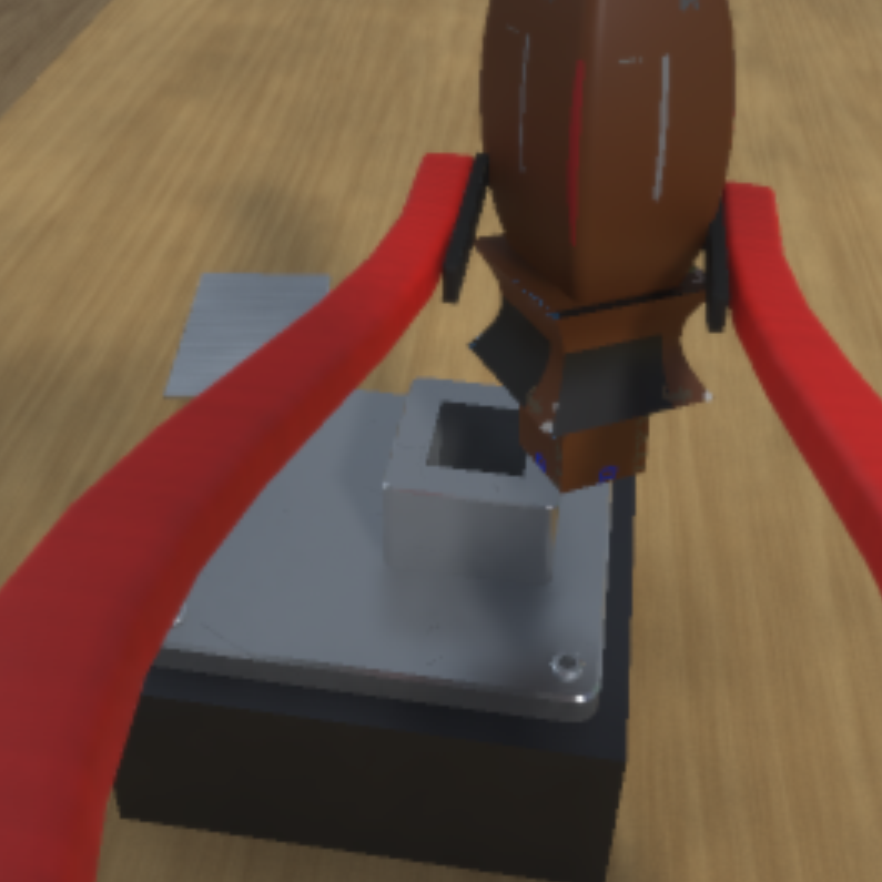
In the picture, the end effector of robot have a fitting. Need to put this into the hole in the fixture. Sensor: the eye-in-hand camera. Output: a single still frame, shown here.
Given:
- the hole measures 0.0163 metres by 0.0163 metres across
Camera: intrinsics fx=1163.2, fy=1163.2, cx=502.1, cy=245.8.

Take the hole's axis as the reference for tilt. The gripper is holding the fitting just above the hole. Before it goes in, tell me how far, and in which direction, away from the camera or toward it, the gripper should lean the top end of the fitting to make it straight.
10 degrees, toward the camera

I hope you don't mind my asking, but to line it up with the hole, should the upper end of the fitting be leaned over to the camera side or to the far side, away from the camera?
Camera side

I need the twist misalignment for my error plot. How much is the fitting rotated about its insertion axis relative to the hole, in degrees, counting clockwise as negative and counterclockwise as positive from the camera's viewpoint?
31°

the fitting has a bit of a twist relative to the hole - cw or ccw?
ccw

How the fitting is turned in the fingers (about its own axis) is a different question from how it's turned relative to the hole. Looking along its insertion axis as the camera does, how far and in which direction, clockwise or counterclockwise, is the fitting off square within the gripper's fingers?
It's 31° counterclockwise off square in the fingers.

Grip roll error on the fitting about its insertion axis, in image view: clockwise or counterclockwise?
counterclockwise

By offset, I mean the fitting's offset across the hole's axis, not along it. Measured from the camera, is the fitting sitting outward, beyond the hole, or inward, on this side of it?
Inward

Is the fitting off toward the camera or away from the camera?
toward the camera

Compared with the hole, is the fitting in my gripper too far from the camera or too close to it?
It's too close to the camera.

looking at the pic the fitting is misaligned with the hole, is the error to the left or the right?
to the right

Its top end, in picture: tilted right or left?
left

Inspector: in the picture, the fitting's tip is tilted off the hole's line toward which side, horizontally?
Right
